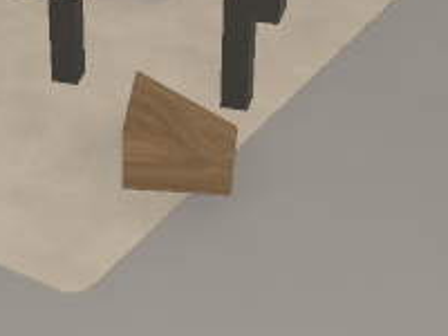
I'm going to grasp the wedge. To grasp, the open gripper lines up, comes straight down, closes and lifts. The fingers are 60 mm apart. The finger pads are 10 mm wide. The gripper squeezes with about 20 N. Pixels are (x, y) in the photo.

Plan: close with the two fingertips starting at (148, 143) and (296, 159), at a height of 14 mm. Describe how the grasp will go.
A finger hits the wedge on the way in.
